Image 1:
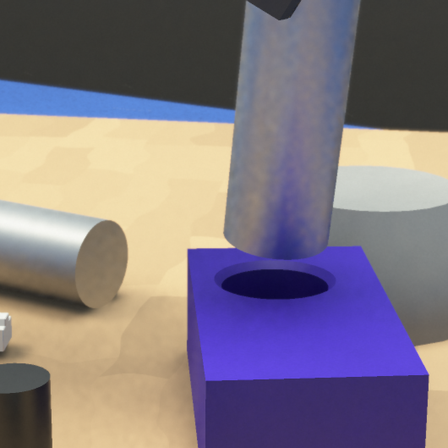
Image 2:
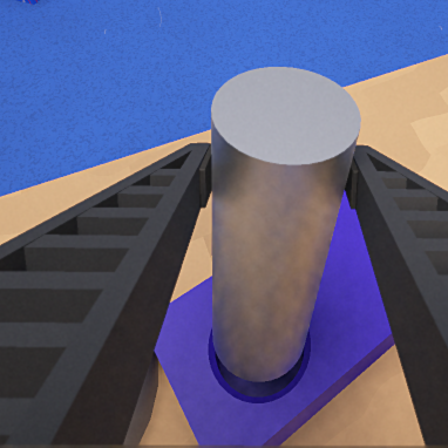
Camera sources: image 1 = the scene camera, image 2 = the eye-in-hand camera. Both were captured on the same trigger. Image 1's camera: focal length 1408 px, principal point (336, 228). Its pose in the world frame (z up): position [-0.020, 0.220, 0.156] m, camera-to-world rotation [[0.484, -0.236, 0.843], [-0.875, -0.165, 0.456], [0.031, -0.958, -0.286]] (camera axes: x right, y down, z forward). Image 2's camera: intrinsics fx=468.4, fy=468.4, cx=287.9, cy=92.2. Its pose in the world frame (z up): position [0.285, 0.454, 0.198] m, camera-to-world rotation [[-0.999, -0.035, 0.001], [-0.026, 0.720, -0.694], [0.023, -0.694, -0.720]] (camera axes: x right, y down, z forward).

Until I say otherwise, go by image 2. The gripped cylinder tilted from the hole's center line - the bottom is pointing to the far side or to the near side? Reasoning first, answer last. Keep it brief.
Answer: If it were straight, the gripped cylinder would be seen about 17° from end-on
It's seen about 25° from end-on
Its upper end leans 25 - 17 = 8° to the far side, so its bottom points to the near side
Answer: Near side
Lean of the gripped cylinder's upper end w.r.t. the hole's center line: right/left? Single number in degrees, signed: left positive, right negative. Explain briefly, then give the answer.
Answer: Bottom at (259, 330)
50 mm back along its center line: (271, 232)
If it were straight, that would be at (254, 259)
The difference has a component of 19.0 px right
At about 4.27 px/mm, that's 19.0 / 4.27 = 4.4 mm
Its upper end leans asin(4.4 / 50) = 5° that way, so its bottom points left
Answer: -5
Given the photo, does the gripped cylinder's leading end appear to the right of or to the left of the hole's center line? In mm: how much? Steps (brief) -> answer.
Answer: Bottom at (259, 330), hole at (259, 343)
Gap along the axis ≈ 12.2 mm
Pushed straight in, it lands at (260, 343)
Its miss has a component of 0.6 px right
Scale that way ≈ 3.1 px/mm
Offset = 0.6 / 3.1 = 0.2 mm
Answer: 0.2 mm right
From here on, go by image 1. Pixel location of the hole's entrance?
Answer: (275, 279)
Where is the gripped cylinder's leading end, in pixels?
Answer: (275, 236)
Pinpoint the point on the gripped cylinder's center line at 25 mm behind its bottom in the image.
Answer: (285, 150)
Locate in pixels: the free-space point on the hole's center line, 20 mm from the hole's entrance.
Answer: (276, 208)
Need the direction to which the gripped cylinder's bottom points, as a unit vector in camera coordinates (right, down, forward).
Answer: [-0.12, 0.91, 0.41]
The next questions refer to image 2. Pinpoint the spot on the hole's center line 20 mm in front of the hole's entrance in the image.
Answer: (258, 322)
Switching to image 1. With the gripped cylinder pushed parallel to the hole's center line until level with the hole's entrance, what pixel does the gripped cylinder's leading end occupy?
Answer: (275, 279)
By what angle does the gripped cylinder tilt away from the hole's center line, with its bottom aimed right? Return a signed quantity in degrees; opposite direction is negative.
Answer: -5
